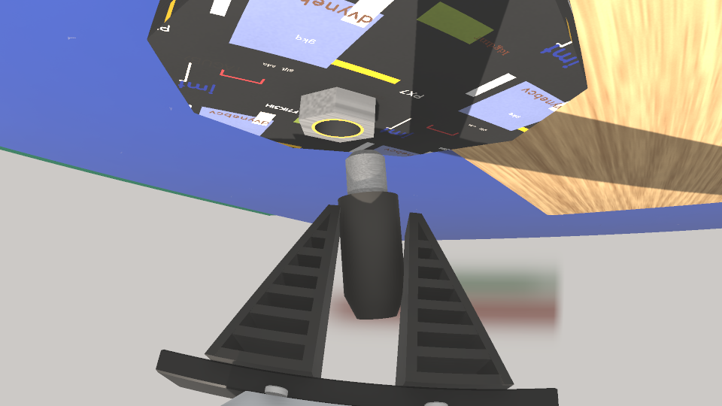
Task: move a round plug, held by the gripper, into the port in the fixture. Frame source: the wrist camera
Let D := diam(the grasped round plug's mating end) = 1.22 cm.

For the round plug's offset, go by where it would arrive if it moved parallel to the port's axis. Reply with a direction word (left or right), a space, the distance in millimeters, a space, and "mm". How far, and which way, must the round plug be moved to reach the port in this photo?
left 8.2 mm
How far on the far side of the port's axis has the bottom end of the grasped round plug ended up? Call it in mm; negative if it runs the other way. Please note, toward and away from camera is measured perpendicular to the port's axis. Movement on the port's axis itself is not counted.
15.0
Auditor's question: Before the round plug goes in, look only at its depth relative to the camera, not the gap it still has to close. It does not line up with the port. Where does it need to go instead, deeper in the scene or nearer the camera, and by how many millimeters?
Nearer the camera, 15.0 mm
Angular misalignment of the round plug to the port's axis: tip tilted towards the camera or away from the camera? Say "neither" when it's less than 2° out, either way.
neither
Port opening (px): (337, 128)
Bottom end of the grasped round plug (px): (364, 153)
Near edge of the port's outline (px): (337, 120)
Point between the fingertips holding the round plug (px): (373, 221)
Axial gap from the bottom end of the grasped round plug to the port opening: 2.1 mm
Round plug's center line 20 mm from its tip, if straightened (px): (361, 218)
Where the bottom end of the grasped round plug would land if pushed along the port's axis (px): (365, 147)
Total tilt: 7°
